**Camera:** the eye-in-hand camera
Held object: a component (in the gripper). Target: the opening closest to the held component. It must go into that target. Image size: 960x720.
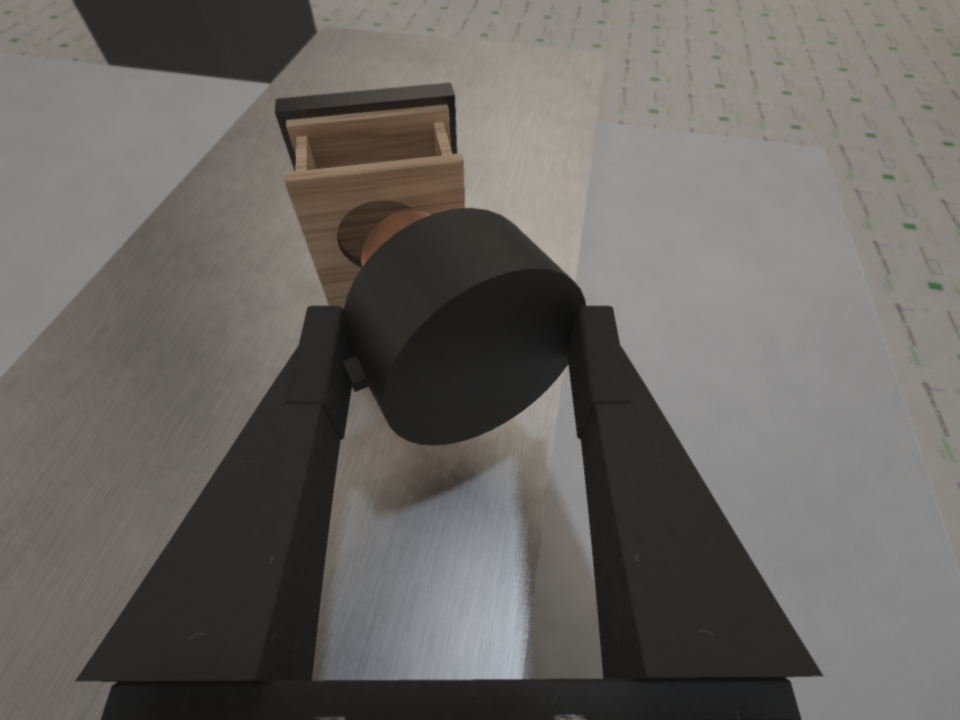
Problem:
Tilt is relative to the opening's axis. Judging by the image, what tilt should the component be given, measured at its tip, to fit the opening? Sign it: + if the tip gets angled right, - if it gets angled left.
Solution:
18°

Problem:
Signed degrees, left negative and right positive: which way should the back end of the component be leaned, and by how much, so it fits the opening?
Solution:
-18°

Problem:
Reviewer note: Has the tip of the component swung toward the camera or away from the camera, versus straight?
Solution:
The tip has swung 6° away from the camera.

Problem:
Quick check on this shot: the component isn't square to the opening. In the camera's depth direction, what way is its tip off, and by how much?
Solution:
Away from the camera, 6°

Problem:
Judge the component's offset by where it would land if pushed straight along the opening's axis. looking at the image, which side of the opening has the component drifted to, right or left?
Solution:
right

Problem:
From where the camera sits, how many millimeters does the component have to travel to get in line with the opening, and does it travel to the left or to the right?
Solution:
6 mm, to the left

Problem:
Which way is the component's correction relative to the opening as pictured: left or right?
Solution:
Left
